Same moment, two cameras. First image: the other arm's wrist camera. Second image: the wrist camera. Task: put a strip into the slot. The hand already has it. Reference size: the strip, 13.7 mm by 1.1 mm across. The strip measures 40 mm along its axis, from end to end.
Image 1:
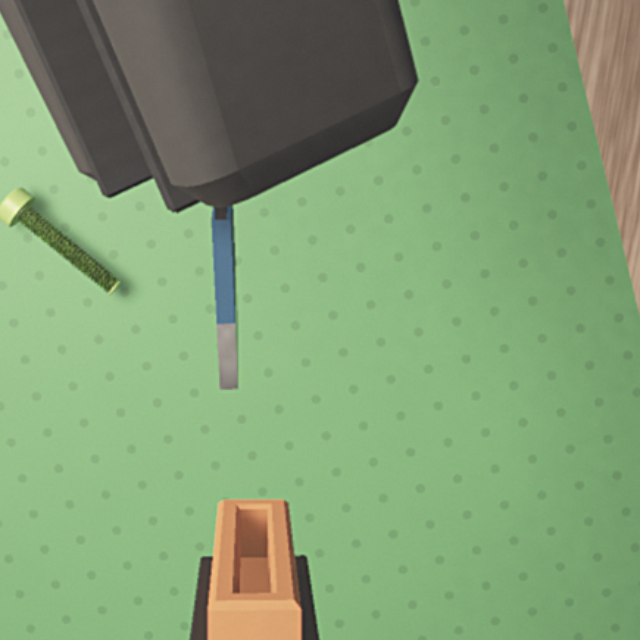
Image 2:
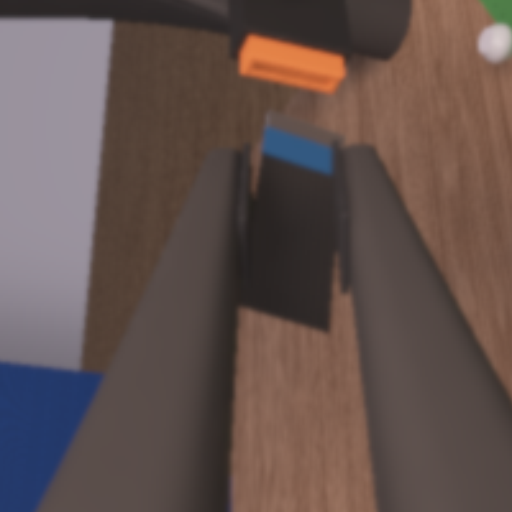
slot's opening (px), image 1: (254,543)
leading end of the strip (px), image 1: (229,348)
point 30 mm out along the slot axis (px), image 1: (252,72)
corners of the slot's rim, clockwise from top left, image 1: (240,505), (267,505), (271,590), (237,591)
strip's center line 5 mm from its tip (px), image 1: (226,274)
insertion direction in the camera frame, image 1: [0.00, 0.99, 0.13]
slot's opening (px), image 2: (292,75)
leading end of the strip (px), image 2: (306,124)
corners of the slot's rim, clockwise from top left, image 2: (256,63), (333,80), (328,88), (252,70)
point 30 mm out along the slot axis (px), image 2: (304,211)
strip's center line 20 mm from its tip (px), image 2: (296,212)
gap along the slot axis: 12.7 mm
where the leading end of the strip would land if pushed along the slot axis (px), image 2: (301,71)
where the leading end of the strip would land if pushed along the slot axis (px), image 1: (231,537)

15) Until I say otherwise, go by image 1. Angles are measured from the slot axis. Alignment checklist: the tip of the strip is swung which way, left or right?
right

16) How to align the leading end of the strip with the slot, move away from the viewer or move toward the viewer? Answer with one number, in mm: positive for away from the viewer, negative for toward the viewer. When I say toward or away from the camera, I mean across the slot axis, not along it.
-1.1

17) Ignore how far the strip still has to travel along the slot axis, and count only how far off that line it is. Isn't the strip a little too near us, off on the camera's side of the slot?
No

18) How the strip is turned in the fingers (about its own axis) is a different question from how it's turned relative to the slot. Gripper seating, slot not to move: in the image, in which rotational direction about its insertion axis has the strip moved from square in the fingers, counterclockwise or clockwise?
Clockwise

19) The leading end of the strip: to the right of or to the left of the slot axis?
left

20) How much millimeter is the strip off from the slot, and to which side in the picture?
1.5 mm to the left

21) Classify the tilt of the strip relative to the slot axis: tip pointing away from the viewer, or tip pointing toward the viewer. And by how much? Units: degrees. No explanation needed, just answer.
10 degrees away

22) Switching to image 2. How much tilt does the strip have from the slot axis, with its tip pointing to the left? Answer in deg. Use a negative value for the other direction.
-8
